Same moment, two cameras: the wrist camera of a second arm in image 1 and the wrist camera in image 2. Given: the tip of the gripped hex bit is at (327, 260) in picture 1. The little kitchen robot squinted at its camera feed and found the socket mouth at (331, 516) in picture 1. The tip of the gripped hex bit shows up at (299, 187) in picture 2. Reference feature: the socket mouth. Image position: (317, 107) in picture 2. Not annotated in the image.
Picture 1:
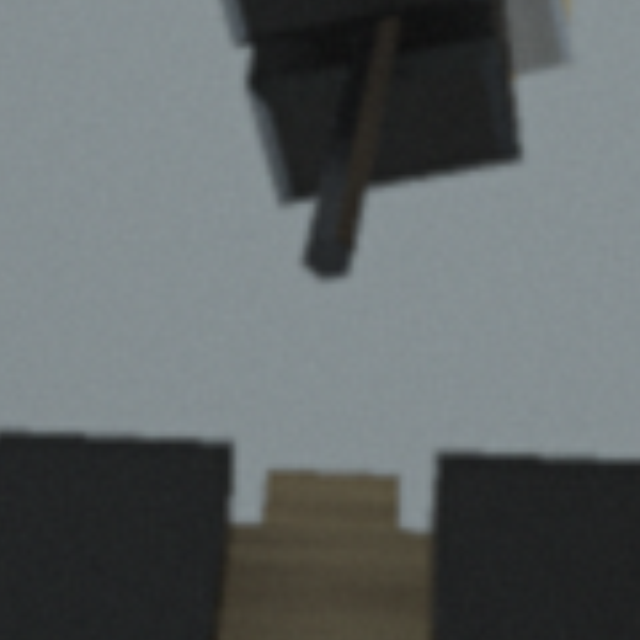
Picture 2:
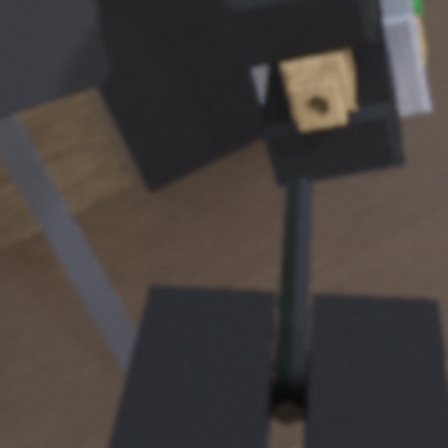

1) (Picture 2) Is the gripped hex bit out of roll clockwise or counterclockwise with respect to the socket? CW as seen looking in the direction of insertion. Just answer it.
clockwise

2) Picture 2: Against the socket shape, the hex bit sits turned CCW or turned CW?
CW

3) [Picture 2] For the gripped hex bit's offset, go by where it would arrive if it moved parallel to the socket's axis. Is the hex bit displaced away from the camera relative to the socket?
No

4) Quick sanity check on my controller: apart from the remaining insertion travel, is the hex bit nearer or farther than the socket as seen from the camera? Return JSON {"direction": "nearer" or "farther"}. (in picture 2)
{"direction": "nearer"}

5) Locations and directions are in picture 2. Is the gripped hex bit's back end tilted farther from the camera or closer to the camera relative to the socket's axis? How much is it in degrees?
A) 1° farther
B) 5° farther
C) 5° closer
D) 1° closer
B
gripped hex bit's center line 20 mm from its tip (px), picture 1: (356, 123)
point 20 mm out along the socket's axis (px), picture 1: (342, 324)
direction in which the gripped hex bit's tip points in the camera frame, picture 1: [-0.07, 0.42, -0.90]
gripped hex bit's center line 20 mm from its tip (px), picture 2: (294, 288)
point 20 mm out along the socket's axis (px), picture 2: (315, 173)
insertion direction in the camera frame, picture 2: [0.01, -0.42, 0.91]
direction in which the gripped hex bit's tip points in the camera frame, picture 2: [0.01, -0.50, 0.87]
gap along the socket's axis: 25.1 mm
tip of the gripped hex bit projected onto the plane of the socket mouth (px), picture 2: (303, 102)
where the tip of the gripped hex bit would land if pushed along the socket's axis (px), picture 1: (310, 489)

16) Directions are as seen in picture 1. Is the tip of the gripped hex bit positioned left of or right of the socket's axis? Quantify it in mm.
1.4 mm left

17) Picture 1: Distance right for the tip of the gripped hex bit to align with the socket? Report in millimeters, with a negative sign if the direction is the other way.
1.4
